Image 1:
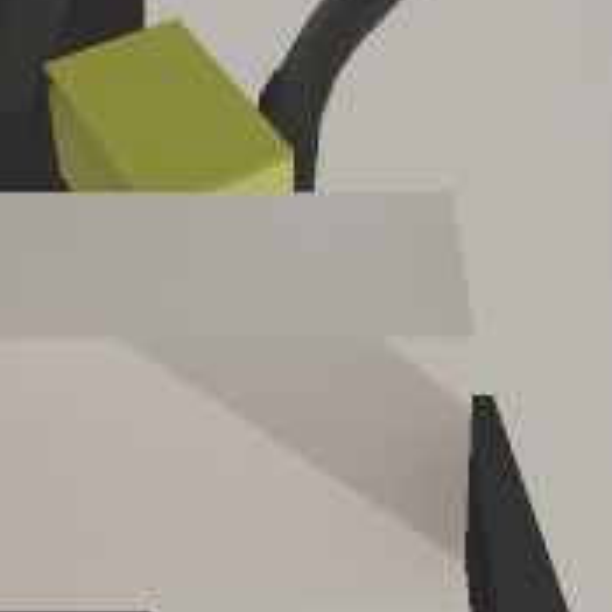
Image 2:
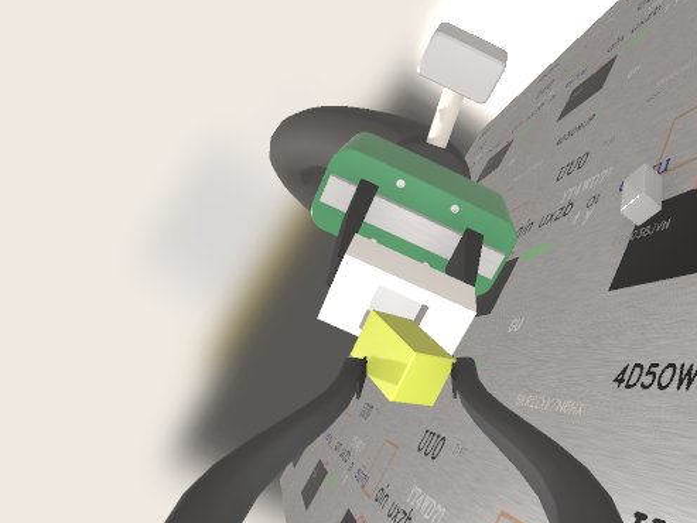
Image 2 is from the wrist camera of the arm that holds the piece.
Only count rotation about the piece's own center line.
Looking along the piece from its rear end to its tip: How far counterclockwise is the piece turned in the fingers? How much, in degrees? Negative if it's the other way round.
-31
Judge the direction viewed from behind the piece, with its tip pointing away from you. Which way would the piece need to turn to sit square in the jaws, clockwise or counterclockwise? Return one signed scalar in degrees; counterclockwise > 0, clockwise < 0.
31
